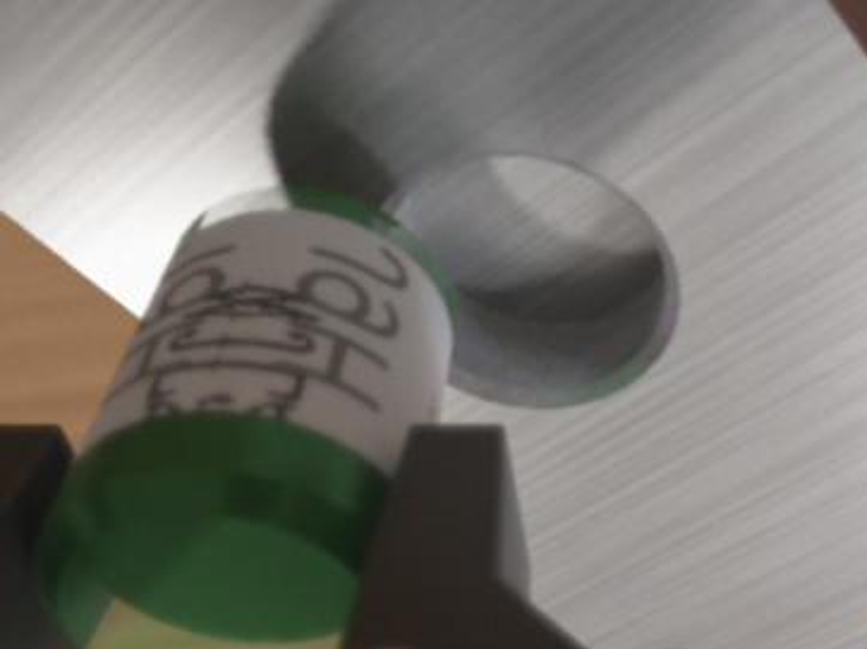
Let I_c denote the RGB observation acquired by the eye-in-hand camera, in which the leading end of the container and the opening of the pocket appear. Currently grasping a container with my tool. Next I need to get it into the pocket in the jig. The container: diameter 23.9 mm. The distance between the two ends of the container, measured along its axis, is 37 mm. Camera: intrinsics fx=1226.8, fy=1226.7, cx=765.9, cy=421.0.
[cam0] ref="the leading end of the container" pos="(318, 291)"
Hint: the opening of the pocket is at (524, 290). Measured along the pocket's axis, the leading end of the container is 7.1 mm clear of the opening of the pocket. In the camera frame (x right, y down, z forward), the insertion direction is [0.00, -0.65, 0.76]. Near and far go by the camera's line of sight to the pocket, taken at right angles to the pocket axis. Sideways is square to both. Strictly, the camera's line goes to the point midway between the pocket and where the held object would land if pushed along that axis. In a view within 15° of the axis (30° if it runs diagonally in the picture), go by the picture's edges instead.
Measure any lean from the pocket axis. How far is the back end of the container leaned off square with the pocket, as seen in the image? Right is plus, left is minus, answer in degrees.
5°
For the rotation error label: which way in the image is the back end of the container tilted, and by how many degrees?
Right, 5°
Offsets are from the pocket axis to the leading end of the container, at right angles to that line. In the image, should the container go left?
No
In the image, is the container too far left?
Yes
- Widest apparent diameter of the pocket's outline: 288 px
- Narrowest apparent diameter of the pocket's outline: 228 px
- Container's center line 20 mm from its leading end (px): (273, 444)
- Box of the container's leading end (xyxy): [198, 195, 433, 377]
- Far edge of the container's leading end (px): (294, 372)
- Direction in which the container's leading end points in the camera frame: [-0.10, -0.66, 0.74]
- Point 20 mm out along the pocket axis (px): (488, 427)
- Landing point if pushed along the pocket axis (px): (339, 248)
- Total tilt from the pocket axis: 6°
